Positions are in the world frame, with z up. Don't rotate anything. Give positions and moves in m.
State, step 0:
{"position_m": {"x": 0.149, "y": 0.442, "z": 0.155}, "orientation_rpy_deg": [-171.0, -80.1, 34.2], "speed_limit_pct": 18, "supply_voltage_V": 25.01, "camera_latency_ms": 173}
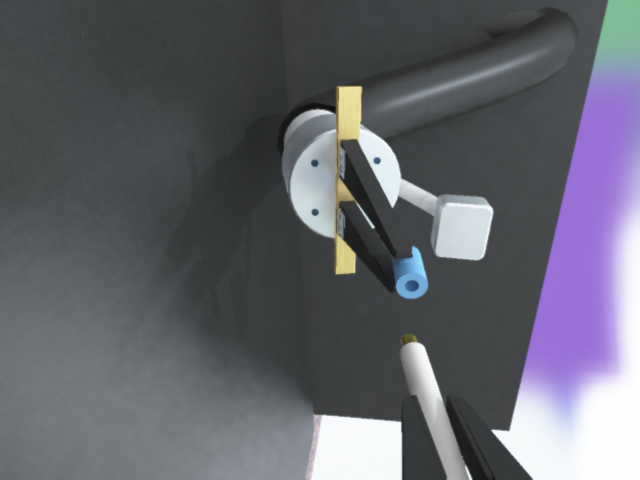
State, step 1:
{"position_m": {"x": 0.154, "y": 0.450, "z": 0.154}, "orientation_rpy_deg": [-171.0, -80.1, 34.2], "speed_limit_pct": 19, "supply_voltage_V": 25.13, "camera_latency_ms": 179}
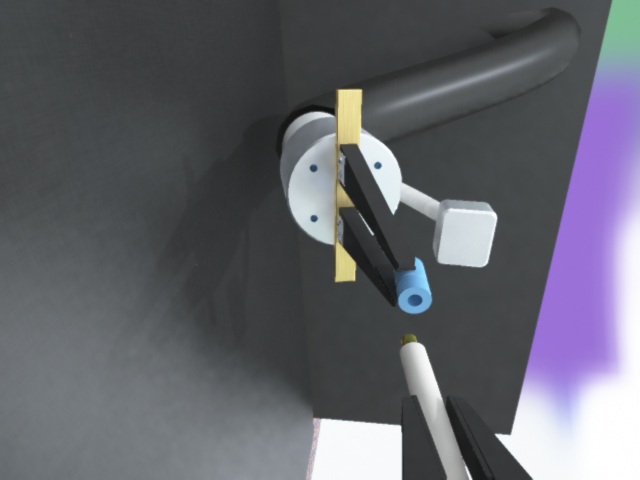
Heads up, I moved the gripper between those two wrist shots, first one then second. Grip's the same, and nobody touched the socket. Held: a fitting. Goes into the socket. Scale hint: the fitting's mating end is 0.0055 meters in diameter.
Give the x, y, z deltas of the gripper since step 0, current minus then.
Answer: {"x": 0.005, "y": 0.008, "z": -0.001}
